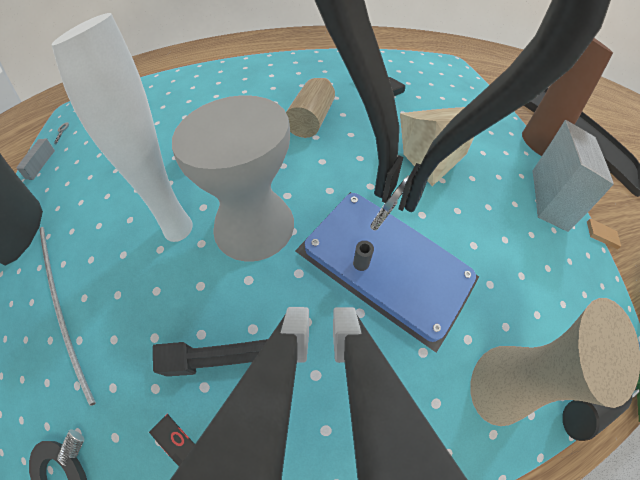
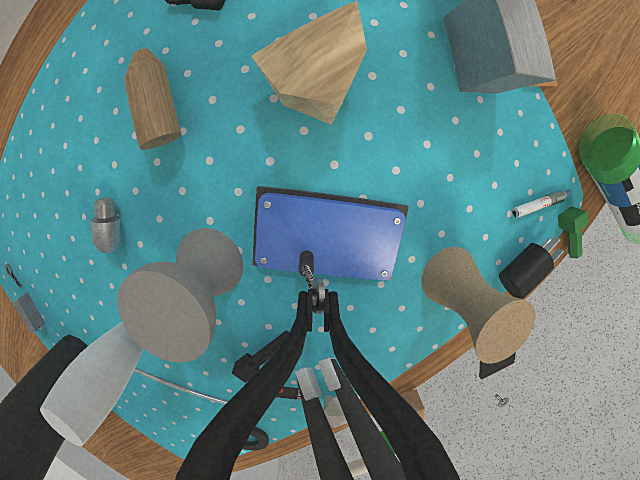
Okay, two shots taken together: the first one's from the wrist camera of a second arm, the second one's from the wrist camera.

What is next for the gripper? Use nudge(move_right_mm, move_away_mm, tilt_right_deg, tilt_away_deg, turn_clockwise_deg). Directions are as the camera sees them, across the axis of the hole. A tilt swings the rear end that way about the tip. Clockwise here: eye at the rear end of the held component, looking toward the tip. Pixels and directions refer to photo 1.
nudge(-1.7, -6.1, -12, 1, 0)
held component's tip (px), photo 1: (374, 226)
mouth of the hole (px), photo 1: (364, 248)
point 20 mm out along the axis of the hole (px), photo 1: (370, 226)
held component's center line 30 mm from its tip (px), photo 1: (400, 189)
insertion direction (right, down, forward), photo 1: [0.02, 0.48, 0.88]
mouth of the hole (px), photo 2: (306, 270)
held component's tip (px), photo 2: (305, 268)
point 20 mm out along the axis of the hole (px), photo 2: (305, 289)
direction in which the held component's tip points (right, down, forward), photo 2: [-0.22, -0.32, 0.92]
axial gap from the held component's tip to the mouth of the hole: 10 mm
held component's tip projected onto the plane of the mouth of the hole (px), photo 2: (306, 259)
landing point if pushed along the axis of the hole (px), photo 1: (371, 238)
